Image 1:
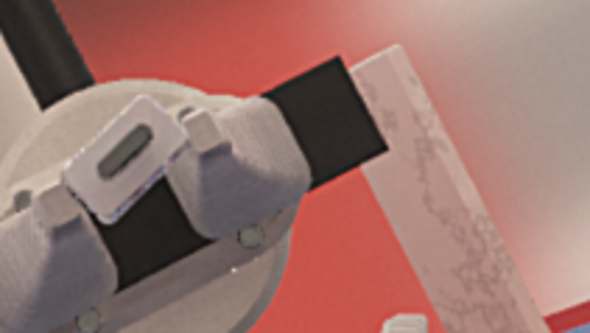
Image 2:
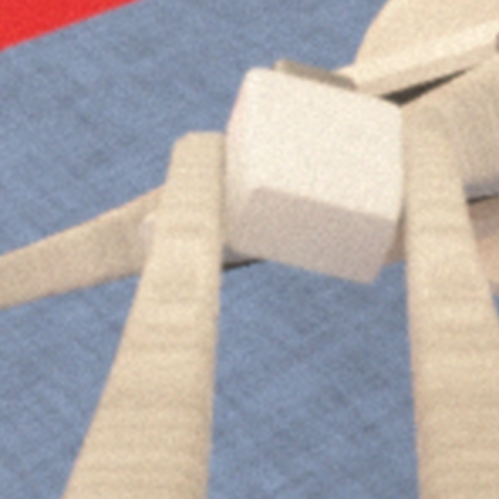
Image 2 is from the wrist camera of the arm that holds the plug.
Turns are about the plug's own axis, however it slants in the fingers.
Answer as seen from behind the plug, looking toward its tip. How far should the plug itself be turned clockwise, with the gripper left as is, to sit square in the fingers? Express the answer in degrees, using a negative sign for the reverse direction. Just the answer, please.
-18
